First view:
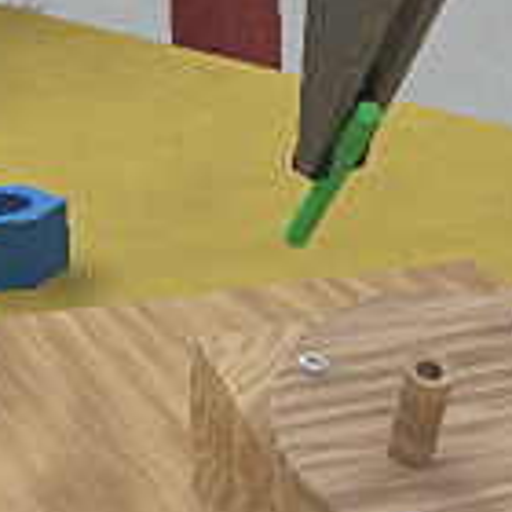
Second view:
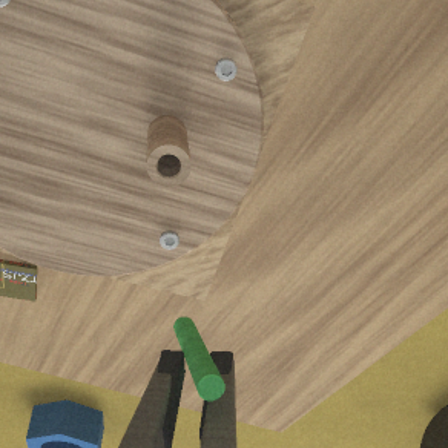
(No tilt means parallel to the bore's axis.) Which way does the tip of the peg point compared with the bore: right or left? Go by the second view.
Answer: Left
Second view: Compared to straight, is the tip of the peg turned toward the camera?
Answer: No
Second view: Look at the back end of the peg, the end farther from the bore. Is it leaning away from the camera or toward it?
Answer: Toward it
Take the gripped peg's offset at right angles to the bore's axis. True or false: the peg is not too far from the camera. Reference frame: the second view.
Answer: False
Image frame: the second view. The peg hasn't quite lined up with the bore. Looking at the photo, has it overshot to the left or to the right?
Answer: It has overshot to the right.
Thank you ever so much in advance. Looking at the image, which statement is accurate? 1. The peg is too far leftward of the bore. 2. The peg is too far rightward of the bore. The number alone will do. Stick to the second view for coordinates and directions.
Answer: 2
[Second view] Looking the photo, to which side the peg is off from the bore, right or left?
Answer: Right
